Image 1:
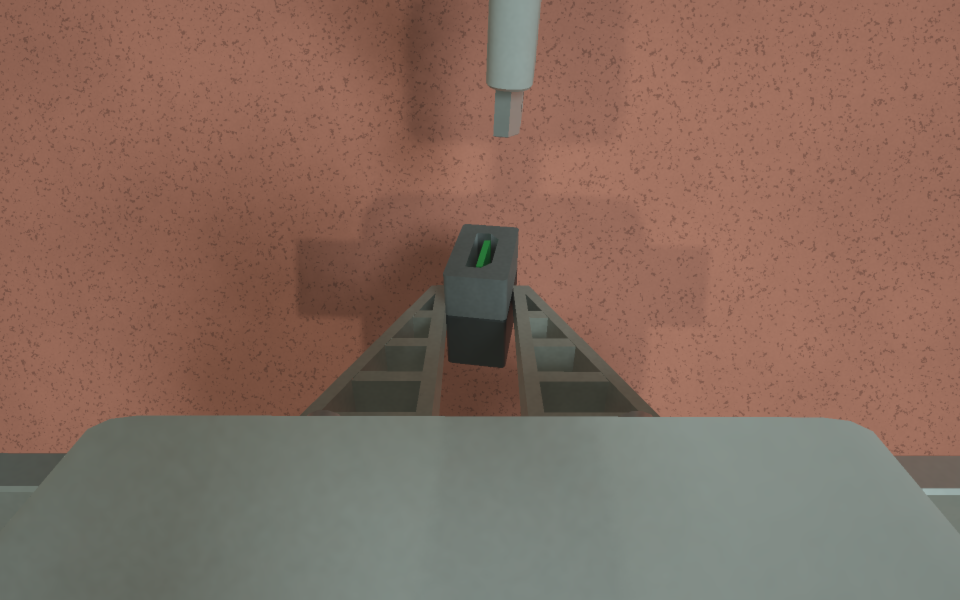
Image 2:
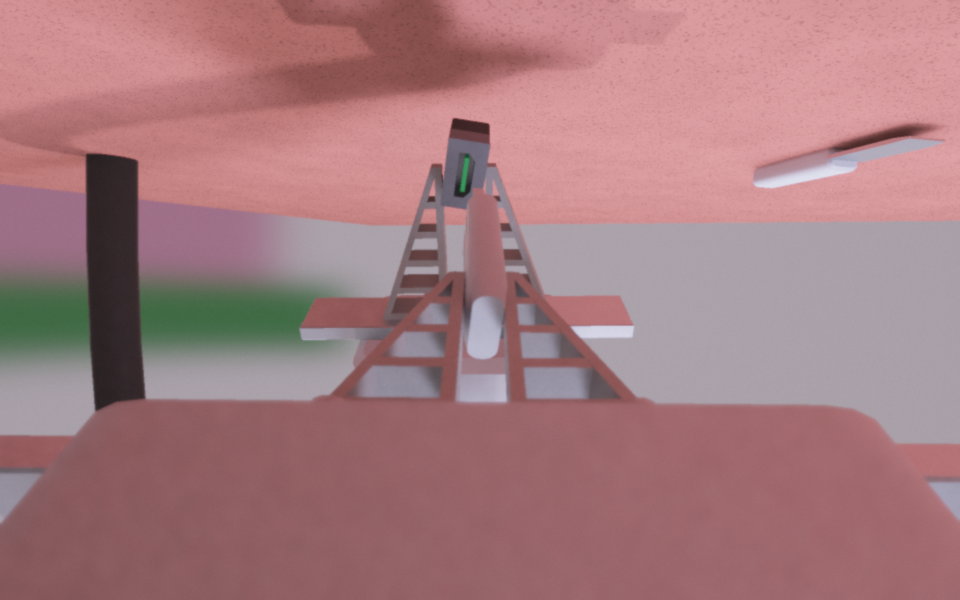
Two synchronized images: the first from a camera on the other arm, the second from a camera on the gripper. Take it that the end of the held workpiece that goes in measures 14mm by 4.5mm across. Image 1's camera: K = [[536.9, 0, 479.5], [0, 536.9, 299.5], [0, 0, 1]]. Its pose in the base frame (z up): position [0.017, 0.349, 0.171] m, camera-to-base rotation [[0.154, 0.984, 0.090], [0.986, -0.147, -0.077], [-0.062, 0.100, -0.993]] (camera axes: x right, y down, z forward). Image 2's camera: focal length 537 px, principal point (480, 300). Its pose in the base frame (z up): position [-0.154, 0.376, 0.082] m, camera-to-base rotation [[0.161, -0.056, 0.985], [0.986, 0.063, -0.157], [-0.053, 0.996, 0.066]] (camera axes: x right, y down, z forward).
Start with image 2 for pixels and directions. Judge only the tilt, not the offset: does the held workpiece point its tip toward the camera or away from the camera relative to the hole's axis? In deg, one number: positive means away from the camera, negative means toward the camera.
-4.3

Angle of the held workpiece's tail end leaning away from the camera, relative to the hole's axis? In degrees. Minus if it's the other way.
4.3

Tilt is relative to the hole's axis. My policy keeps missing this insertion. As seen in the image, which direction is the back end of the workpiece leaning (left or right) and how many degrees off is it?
Right, 2.5 degrees

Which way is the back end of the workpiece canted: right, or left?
It's canted right.

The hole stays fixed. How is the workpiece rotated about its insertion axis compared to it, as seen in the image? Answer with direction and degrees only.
counterclockwise 2.8 degrees

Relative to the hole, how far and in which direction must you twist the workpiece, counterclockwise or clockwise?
Twist it 2.8° clockwise.
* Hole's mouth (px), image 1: (483, 249)
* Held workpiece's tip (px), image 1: (508, 123)
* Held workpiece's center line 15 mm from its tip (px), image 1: (514, 36)
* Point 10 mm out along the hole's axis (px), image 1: (483, 207)
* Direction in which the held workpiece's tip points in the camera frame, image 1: [-0.03, 0.77, 0.64]
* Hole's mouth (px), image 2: (464, 176)
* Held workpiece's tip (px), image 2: (478, 211)
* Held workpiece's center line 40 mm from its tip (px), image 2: (483, 300)
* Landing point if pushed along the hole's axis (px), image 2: (479, 176)
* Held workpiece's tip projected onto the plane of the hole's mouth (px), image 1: (505, 249)

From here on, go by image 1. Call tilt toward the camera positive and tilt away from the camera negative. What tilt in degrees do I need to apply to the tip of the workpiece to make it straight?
+4.5°

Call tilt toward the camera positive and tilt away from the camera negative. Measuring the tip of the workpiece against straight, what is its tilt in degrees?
-4.5°
